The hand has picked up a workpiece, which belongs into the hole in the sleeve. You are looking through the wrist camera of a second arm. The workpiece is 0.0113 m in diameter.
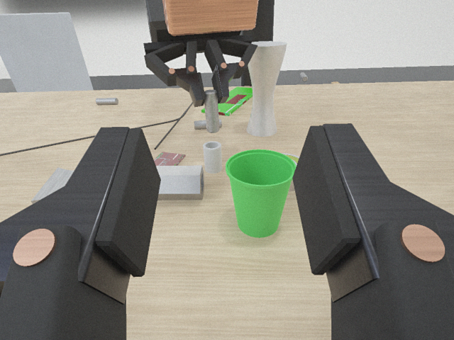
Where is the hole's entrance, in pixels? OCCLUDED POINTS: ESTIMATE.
(212, 145)
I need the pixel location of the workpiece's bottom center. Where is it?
(213, 131)
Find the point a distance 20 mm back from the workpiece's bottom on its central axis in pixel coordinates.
(211, 109)
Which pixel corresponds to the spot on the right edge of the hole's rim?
(218, 144)
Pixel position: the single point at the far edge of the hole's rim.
(211, 142)
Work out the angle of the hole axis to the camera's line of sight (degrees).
63°
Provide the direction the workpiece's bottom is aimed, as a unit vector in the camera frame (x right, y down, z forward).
[0.05, 0.85, 0.52]
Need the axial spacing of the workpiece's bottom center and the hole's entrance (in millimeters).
14 mm
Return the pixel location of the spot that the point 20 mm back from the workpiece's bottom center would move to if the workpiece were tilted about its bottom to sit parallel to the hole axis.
(211, 109)
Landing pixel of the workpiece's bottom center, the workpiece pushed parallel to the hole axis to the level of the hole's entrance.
(214, 144)
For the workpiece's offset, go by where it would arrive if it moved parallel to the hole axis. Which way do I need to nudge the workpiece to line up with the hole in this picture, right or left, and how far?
Left, 2 mm
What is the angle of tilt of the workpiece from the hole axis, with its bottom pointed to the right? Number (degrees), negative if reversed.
+1
